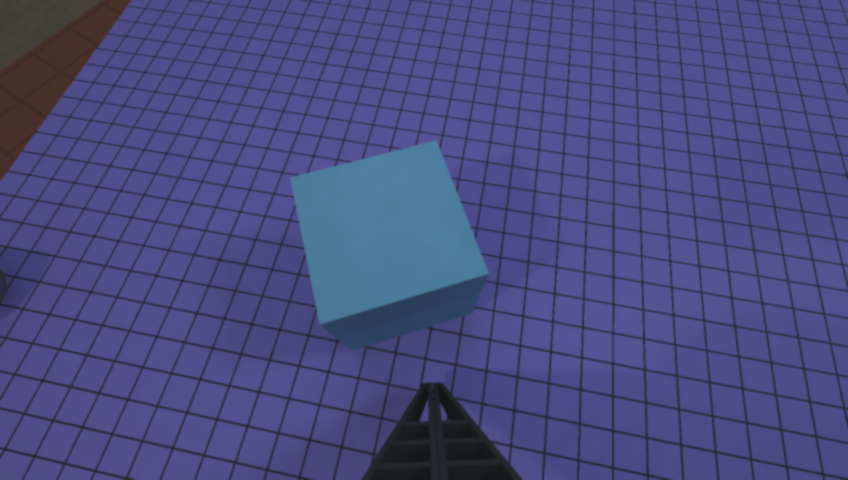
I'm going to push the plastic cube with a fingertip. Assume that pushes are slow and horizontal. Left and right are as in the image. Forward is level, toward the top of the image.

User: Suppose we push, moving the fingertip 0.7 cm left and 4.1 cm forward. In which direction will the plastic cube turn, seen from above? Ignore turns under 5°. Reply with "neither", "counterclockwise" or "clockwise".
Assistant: counterclockwise

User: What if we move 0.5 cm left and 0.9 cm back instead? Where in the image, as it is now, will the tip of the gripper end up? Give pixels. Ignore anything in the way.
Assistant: [419, 417]

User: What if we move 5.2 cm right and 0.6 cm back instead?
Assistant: [584, 409]
